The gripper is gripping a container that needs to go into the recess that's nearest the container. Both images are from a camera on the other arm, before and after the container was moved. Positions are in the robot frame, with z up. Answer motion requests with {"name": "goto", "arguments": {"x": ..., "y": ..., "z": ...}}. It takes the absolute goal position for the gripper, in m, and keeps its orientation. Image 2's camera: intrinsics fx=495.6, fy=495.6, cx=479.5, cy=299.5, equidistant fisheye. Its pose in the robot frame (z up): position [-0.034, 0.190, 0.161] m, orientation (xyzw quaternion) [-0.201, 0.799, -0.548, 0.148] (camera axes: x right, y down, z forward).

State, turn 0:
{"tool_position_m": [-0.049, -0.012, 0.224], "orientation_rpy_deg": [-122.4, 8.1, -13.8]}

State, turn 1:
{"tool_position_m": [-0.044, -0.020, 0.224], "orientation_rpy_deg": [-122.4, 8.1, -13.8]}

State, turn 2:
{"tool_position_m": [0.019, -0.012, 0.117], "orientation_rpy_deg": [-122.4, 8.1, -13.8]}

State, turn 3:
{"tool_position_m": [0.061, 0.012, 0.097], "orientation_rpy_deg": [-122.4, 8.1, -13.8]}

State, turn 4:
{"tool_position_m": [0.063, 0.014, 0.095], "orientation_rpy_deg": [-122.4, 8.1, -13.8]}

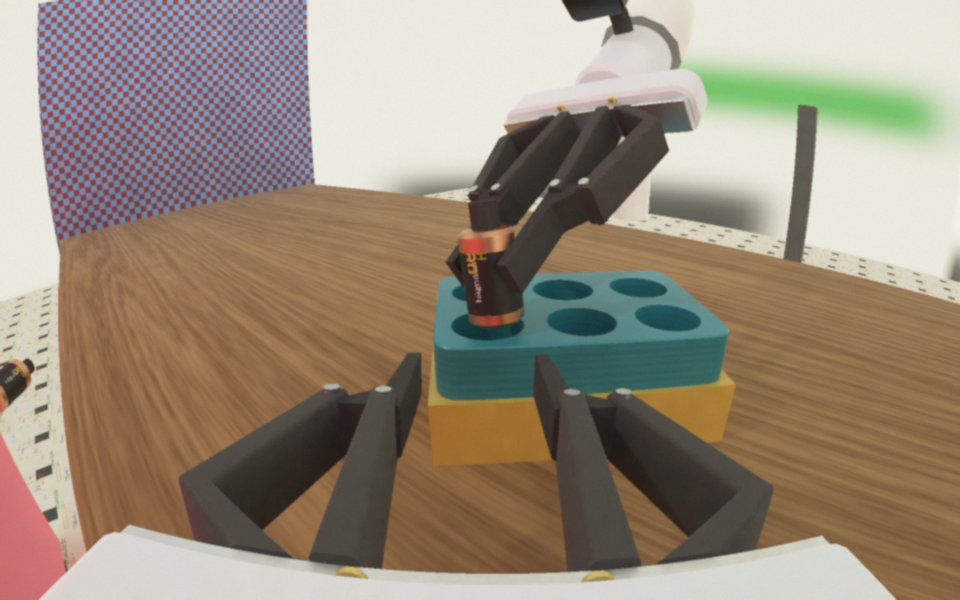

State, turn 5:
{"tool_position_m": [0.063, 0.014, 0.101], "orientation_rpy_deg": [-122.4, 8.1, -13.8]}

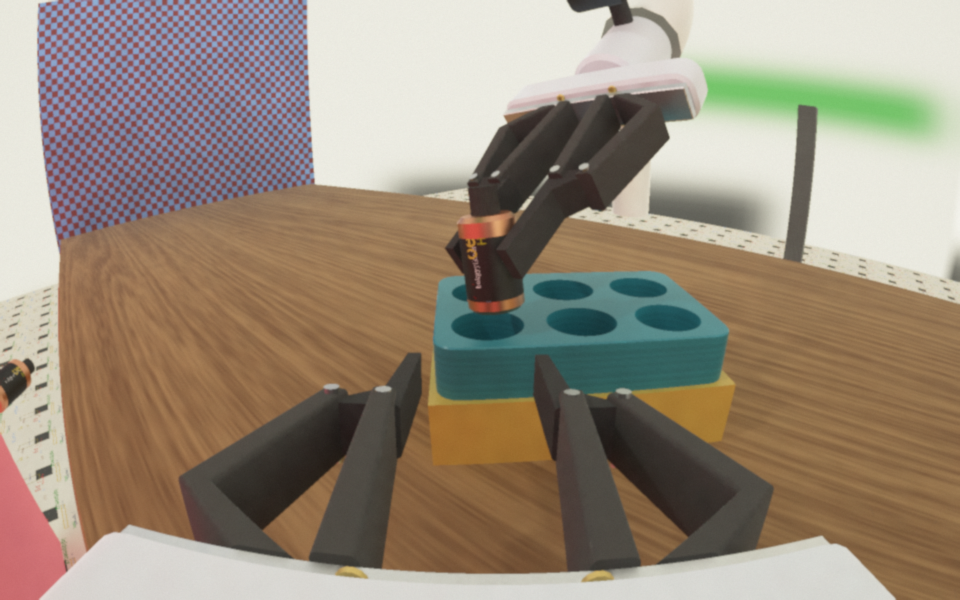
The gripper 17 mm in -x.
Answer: {"name": "goto", "arguments": {"x": 0.046, "y": 0.014, "z": 0.101}}

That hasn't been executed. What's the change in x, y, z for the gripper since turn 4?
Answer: [0.000, 0.000, 0.006]
